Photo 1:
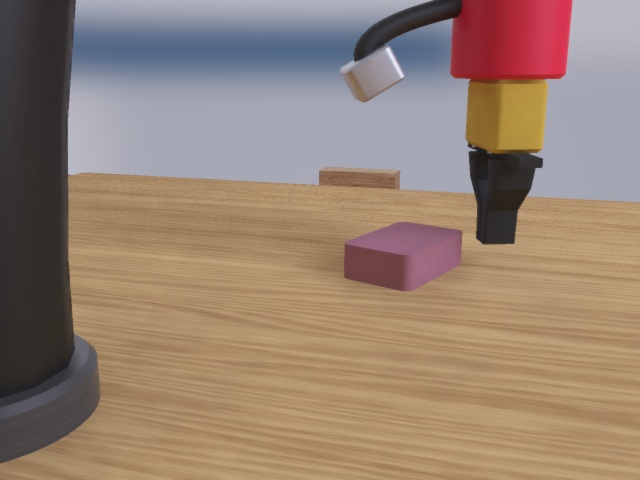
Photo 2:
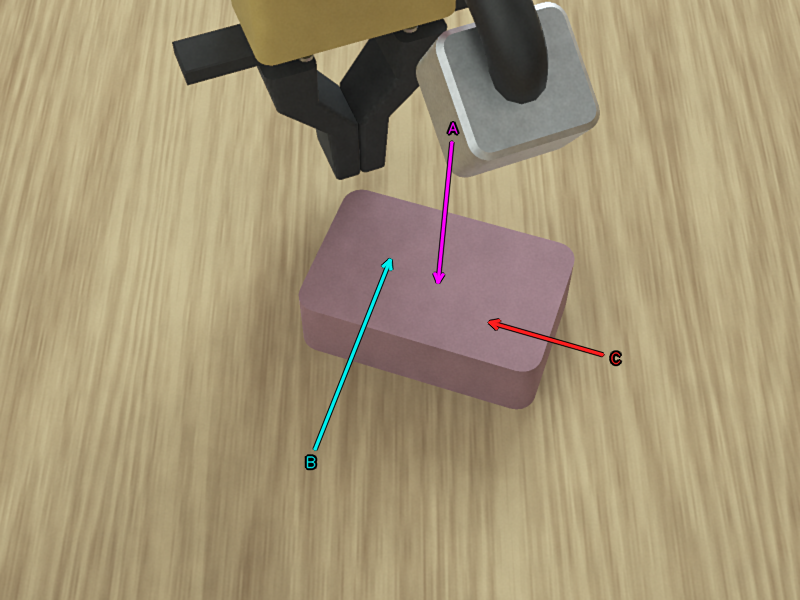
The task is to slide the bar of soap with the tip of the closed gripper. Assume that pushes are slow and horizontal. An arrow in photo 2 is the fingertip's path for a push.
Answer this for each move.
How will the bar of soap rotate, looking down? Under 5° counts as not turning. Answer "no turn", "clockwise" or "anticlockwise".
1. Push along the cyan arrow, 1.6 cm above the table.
clockwise
